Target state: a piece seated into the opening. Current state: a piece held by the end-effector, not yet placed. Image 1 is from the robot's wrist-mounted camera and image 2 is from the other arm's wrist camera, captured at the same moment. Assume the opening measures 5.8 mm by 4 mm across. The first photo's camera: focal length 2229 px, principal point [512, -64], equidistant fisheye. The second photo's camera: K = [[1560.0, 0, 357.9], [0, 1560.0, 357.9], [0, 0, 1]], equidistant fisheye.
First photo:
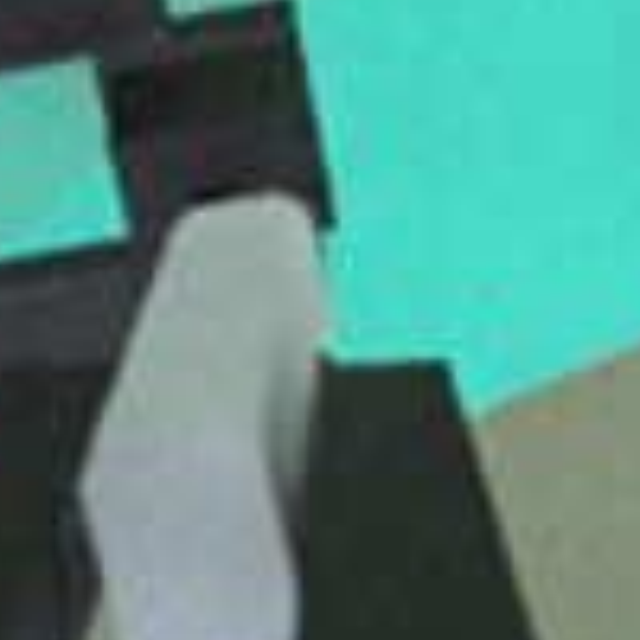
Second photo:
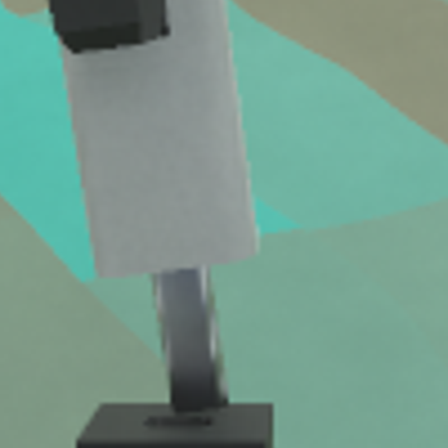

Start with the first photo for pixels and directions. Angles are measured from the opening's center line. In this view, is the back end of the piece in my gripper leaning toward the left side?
Yes
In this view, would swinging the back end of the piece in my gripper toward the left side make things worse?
Yes
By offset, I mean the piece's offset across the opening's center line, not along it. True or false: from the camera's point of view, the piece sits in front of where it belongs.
False
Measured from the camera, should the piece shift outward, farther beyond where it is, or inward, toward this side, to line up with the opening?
Inward
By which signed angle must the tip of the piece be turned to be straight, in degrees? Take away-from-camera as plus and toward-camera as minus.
-6°
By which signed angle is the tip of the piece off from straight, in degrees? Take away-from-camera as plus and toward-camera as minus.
+6°
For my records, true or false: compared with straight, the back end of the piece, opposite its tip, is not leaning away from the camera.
True
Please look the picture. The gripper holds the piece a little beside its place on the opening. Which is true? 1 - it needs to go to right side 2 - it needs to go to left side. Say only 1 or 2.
2
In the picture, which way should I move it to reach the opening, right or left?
left
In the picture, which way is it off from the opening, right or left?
right
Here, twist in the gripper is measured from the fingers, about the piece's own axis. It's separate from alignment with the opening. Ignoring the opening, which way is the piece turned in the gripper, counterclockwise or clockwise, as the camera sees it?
It's turned counterclockwise in the gripper.
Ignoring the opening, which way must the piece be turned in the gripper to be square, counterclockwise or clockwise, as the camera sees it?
It must be turned clockwise in the gripper.
